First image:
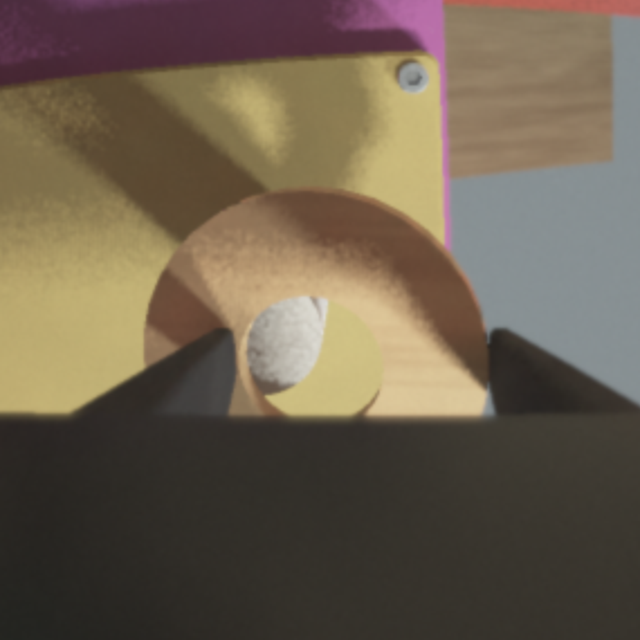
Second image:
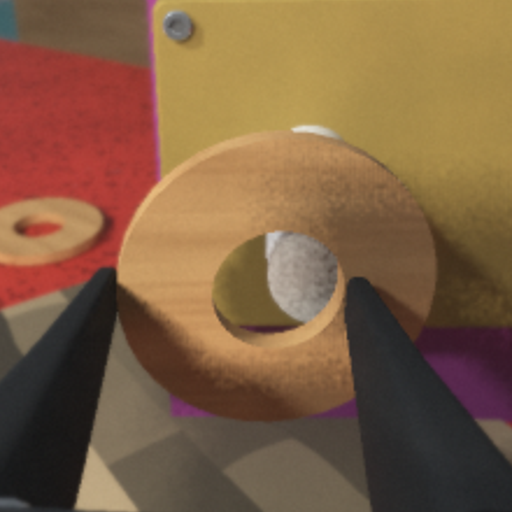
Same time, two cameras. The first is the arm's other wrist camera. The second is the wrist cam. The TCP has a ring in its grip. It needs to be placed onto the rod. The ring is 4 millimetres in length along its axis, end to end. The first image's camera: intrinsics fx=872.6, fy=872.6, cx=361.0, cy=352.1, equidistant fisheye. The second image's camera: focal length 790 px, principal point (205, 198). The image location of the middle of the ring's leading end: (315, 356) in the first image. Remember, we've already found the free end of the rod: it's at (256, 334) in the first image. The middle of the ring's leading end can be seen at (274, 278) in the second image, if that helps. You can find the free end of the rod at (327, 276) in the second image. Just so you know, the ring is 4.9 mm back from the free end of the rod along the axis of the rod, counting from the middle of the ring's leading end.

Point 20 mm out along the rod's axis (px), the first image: (239, 377)
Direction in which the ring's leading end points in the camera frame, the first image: [0.13, -0.34, 0.93]
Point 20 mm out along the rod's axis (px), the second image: (339, 344)
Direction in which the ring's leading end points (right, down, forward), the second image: [-0.08, -0.39, 0.92]
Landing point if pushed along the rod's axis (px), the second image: (273, 263)
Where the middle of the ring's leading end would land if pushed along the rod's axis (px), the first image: (317, 346)
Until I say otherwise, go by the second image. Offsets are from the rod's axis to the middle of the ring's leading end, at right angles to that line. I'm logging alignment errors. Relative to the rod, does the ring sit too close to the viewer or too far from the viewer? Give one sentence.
It sits too close to the viewer.
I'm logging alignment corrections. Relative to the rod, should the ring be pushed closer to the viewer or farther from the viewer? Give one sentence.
It should be pushed farther from the viewer.
